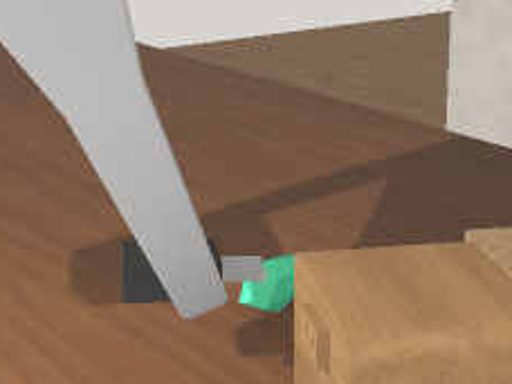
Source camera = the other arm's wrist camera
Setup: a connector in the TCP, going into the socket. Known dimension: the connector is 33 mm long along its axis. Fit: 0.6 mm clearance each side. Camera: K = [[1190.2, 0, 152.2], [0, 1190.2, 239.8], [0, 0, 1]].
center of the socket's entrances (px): x=308, y=335
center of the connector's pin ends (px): x=263, y=268
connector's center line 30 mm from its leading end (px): x=135, y=271
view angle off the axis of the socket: 79°
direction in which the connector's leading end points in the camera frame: [1.00, -0.02, 0.04]
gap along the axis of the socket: 2.4 mm
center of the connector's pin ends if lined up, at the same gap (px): x=296, y=336
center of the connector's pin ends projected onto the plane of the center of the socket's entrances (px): x=273, y=267
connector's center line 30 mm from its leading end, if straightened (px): x=136, y=276
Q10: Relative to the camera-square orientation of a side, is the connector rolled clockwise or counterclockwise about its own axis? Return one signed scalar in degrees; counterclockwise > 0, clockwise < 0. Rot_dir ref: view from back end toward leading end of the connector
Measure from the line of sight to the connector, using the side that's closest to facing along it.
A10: -21
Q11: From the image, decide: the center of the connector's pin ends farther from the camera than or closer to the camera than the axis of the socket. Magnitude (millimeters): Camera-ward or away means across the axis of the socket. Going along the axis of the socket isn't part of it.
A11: Can't tell exactly from this view: somewhere between 35.0 mm farther and 46.0 mm farther. A closer look or another angle would help.
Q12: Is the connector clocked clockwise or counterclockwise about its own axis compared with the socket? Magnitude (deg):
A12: clockwise, 1°
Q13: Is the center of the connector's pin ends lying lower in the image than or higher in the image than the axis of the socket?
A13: higher
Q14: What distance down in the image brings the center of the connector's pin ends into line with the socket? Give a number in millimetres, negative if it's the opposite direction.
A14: +15.3
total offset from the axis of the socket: 40.2 mm
